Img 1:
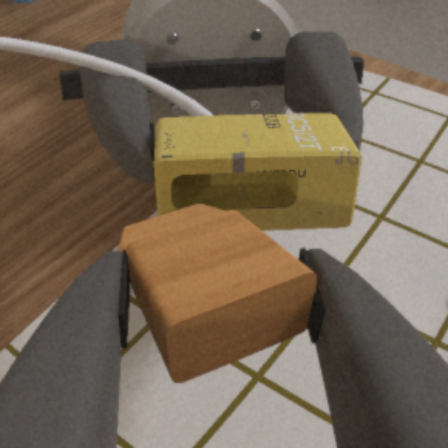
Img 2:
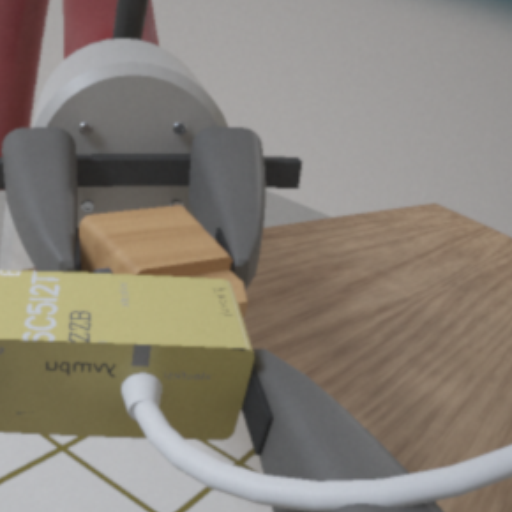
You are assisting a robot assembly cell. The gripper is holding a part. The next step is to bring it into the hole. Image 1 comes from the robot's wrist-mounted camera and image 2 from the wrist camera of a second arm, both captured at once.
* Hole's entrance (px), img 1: x=235, y=191
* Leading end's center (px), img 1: x=164, y=223
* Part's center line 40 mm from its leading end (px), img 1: x=241, y=323
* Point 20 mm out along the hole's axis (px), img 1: x=243, y=236
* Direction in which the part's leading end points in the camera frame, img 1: [-0.39, -0.55, 0.74]
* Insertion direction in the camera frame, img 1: [0.01, -0.62, 0.79]
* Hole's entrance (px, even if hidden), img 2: x=135, y=314
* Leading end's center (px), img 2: x=210, y=317
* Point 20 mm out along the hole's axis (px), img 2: x=131, y=268
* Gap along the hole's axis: 6.7 mm
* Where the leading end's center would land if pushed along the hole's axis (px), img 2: x=214, y=334
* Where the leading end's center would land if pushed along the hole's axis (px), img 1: x=164, y=208
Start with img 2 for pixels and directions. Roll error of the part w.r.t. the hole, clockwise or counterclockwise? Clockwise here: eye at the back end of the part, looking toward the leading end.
Counterclockwise
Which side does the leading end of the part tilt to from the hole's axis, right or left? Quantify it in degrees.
Right, 23 degrees
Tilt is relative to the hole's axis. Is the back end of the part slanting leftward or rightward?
It slants leftward.
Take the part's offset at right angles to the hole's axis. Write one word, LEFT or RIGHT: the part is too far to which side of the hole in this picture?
RIGHT
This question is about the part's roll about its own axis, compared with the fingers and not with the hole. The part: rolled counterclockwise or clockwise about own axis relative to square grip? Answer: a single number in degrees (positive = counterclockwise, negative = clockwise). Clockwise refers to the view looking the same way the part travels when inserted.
+5
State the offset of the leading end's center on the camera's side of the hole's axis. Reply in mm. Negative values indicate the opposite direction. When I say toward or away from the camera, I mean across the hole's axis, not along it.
-9.1
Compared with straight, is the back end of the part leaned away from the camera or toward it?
Toward the camera
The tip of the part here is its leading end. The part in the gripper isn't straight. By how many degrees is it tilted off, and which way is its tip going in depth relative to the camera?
6°, tip away from the camera
